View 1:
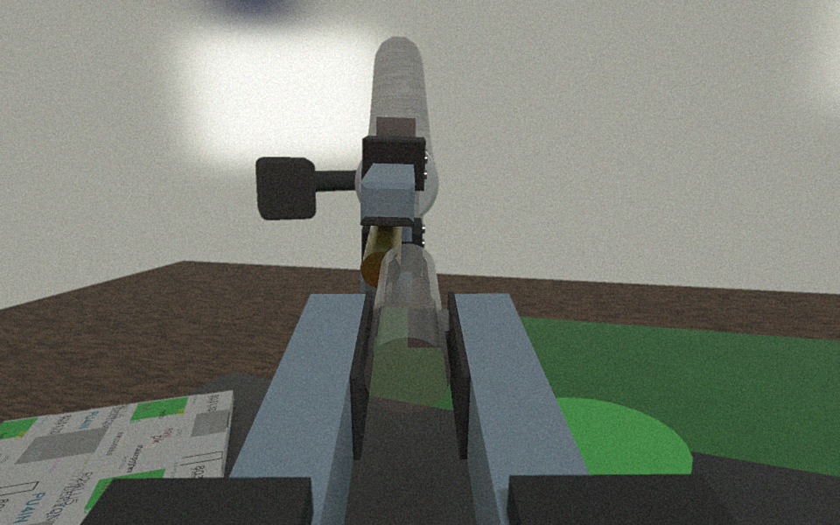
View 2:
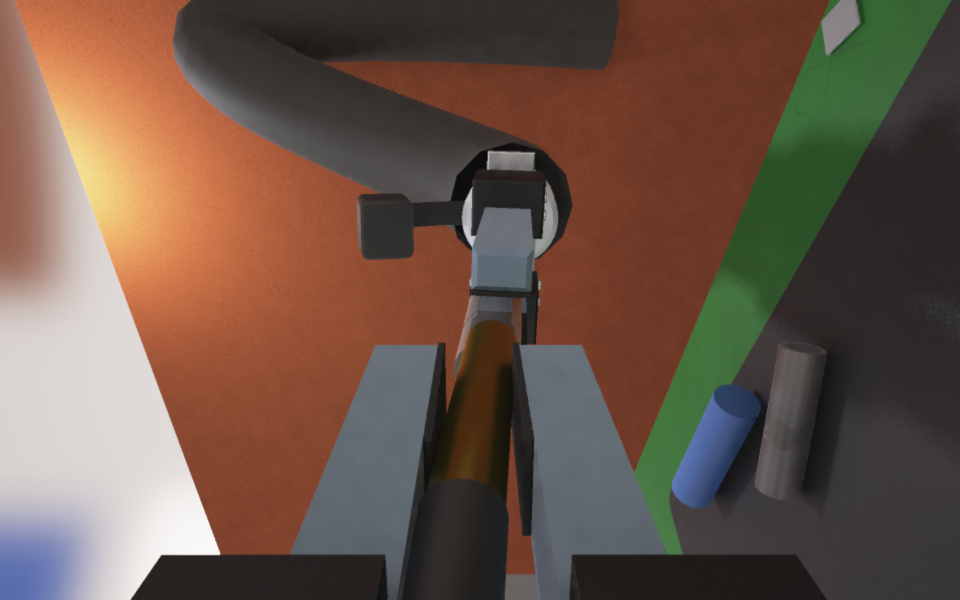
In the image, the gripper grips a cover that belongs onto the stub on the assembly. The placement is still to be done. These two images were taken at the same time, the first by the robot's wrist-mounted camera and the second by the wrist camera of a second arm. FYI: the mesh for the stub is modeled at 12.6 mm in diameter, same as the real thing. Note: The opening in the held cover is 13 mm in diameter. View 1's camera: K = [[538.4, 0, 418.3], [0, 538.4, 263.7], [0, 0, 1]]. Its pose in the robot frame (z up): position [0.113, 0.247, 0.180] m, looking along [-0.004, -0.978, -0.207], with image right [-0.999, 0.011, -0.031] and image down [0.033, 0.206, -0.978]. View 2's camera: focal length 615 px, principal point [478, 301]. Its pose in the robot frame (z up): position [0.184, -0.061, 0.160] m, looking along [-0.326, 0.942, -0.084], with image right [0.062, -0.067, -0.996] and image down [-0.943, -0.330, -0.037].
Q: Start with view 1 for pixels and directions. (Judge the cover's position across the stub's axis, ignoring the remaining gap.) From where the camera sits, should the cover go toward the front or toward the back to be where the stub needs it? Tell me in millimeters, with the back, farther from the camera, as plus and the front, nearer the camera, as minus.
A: +1.6 mm
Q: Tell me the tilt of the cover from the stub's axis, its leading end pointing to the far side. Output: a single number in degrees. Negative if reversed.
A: +1
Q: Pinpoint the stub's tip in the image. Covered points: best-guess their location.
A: [380, 270]
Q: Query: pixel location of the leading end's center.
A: [408, 269]
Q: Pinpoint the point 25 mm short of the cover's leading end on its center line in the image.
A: [407, 301]
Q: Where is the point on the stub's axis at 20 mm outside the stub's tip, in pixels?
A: [377, 295]
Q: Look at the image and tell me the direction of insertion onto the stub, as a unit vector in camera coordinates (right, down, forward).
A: [-0.02, -0.35, 0.94]
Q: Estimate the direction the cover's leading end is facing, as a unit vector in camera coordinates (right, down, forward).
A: [-0.02, -0.34, 0.94]
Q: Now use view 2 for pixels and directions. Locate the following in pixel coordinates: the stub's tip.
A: [491, 343]
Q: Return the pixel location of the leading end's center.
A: [487, 371]
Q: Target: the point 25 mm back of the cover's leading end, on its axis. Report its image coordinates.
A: [491, 335]
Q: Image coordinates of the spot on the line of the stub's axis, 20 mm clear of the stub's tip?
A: [495, 316]
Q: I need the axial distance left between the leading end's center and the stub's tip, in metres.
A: 0.0019 m
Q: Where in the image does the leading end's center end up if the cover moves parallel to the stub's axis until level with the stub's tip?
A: [486, 375]
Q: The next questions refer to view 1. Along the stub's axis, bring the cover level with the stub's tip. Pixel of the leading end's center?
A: [408, 267]
